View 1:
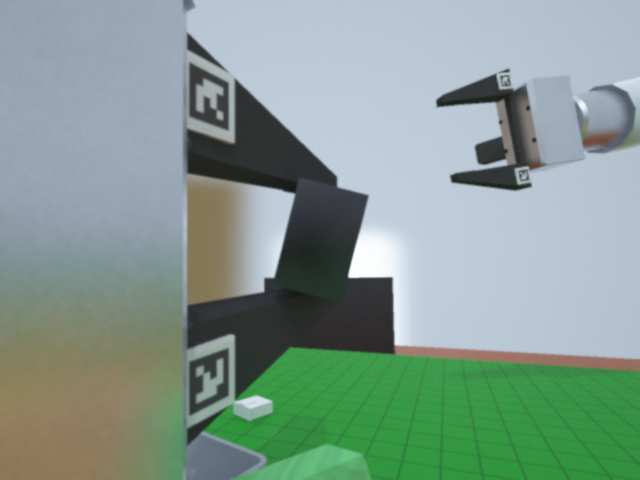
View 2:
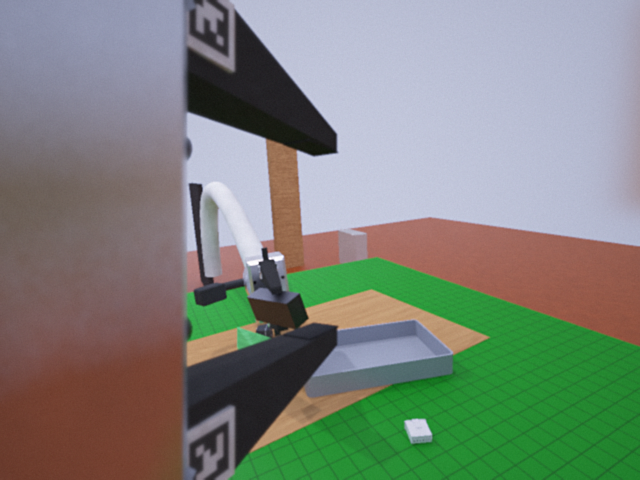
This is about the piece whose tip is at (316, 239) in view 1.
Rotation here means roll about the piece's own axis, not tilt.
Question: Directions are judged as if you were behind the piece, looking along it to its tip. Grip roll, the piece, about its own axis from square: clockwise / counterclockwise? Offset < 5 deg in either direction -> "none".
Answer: clockwise
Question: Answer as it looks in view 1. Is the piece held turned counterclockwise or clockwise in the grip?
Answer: clockwise
